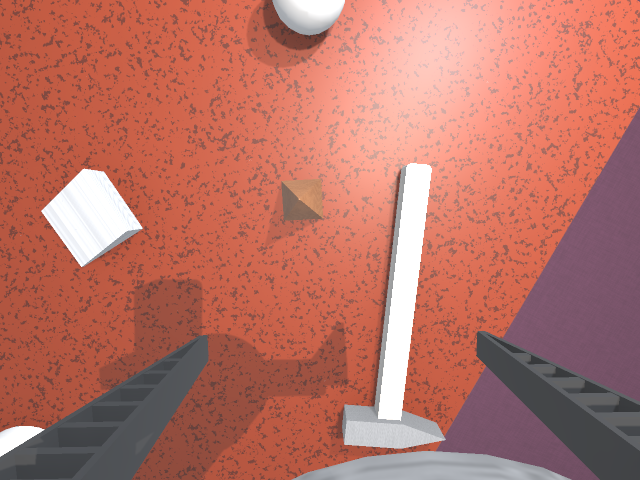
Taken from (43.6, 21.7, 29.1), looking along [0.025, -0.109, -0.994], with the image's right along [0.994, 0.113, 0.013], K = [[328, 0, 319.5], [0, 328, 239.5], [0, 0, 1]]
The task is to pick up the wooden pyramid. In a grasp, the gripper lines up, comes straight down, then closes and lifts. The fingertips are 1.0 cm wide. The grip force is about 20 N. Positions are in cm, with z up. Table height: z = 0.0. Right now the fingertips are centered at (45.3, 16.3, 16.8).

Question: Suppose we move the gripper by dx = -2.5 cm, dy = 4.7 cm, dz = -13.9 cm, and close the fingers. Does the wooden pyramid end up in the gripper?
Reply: Yes

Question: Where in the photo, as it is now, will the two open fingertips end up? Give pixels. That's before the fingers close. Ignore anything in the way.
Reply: (237, 211) and (370, 209)

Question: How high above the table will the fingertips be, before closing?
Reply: 3.0 cm
